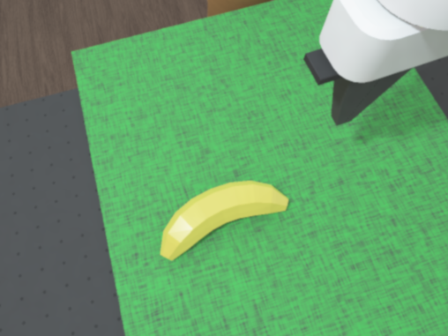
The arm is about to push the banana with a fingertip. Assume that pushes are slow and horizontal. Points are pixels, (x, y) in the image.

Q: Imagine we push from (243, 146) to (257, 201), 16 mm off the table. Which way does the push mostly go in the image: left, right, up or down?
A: down

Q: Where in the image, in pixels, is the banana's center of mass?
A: (220, 210)

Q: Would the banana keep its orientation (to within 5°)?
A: No.
